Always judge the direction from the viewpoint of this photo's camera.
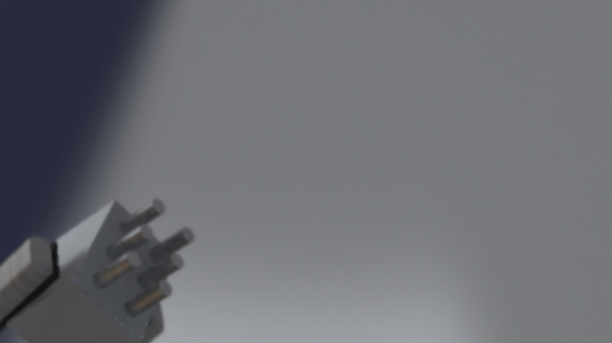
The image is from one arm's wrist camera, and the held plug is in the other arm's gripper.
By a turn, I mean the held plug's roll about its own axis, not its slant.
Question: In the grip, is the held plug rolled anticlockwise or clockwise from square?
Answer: Clockwise

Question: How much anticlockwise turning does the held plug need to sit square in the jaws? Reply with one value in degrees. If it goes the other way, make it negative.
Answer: 19

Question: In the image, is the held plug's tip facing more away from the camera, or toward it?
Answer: Toward
